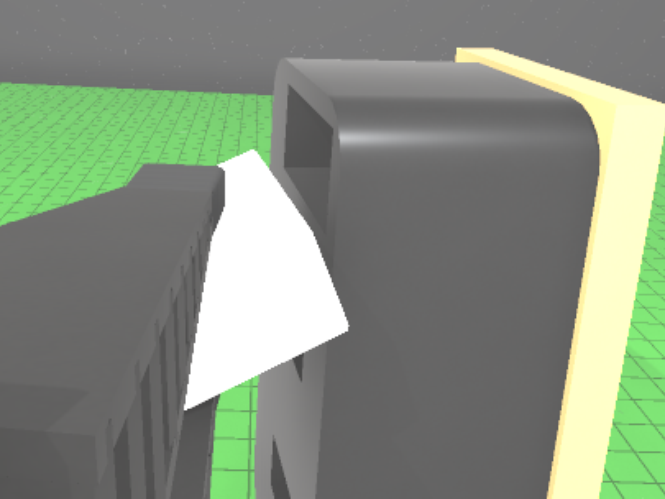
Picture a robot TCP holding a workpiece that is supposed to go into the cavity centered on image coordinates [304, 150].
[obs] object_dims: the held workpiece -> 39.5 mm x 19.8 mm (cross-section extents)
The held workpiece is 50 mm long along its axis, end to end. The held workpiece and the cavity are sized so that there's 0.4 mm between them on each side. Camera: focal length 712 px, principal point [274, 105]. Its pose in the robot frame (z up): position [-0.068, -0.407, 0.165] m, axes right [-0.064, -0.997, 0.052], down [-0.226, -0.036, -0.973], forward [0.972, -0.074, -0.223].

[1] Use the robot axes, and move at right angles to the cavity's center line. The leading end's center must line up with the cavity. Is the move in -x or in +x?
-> +x
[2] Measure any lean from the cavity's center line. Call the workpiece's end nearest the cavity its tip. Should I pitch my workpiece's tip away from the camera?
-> Yes.
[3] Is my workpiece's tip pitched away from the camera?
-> No.
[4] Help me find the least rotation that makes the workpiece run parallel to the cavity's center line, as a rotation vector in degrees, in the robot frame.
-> [24, 3, -3]
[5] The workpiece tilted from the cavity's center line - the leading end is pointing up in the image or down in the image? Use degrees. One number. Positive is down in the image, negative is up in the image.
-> -24
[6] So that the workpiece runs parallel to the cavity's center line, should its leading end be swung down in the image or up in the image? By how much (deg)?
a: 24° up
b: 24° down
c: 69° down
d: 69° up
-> b
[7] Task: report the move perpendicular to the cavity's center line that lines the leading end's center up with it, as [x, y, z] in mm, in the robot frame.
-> [19.2, 2.3, 9.1]
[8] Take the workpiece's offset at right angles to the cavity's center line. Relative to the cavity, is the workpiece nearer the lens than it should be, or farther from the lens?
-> Nearer
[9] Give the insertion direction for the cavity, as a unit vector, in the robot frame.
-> [0.12, -0.99, 0.00]
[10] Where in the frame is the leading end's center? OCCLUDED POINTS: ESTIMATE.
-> [297, 228]
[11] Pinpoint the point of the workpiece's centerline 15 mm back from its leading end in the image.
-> [222, 263]
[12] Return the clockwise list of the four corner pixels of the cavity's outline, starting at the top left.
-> [288, 83], [333, 128], [325, 235], [283, 167]
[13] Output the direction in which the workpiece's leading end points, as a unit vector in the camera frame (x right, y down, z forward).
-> [0.91, -0.40, 0.13]
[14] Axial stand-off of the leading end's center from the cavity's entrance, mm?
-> 5.3 mm
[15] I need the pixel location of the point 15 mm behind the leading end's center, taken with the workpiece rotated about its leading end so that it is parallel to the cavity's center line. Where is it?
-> [216, 230]
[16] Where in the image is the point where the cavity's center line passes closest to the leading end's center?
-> [280, 151]
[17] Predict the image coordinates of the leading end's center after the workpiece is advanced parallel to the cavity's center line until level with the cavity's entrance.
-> [324, 227]
